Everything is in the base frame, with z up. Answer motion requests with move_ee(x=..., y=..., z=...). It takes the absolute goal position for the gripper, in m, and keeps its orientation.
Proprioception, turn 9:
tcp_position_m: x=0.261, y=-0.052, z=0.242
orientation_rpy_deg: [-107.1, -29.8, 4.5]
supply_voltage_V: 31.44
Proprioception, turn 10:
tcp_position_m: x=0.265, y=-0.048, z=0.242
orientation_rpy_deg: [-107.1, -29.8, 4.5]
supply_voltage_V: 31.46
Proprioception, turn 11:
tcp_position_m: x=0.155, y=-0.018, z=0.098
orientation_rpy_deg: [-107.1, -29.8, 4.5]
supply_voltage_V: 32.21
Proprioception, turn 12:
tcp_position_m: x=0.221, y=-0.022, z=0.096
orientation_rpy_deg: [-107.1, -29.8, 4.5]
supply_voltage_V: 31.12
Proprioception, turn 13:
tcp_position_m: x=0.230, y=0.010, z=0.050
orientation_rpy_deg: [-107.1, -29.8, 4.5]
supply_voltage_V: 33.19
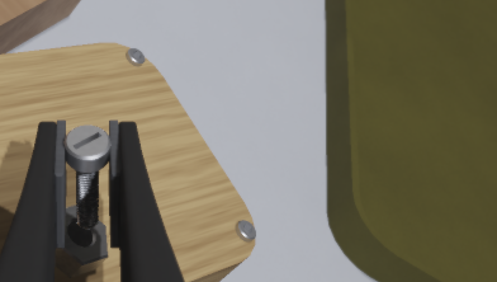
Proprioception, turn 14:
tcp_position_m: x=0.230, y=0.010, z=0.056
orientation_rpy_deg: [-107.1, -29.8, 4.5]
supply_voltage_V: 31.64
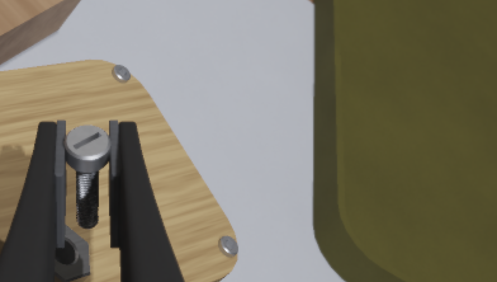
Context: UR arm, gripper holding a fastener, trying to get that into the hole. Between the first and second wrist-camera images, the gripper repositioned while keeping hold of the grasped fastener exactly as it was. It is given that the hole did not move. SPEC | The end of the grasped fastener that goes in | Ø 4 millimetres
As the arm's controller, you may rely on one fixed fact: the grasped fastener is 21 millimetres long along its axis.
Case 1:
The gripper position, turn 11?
x=0.155, y=-0.018, z=0.098
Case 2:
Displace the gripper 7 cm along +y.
move_ee(x=0.230, y=0.080, z=0.056)
